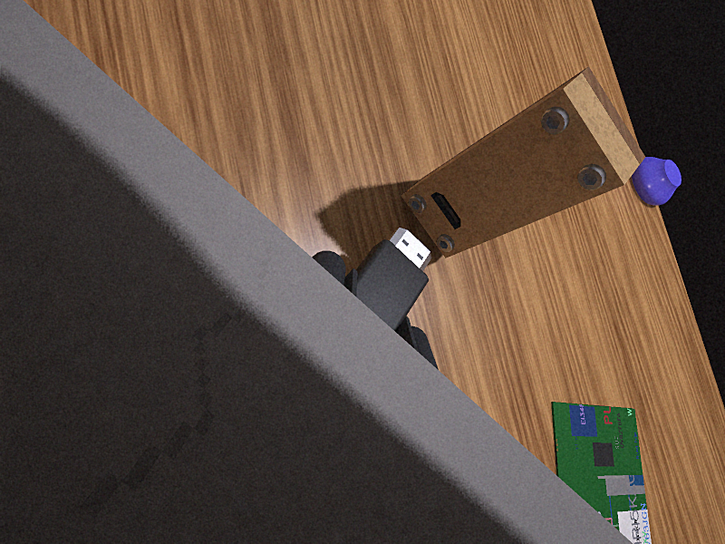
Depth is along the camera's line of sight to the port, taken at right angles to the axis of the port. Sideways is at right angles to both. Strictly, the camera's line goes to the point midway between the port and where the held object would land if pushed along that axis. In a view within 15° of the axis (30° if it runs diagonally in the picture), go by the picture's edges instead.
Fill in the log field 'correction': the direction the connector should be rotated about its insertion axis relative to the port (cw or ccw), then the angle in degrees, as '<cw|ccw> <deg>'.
cw 4

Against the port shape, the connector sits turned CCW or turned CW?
CCW

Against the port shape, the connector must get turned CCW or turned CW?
CW

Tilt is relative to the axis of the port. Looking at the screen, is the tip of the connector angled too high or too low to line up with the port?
Too high

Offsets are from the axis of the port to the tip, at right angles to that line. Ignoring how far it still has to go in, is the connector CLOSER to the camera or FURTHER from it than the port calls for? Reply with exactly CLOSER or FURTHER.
CLOSER

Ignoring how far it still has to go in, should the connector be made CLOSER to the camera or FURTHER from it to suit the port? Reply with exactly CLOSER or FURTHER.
FURTHER
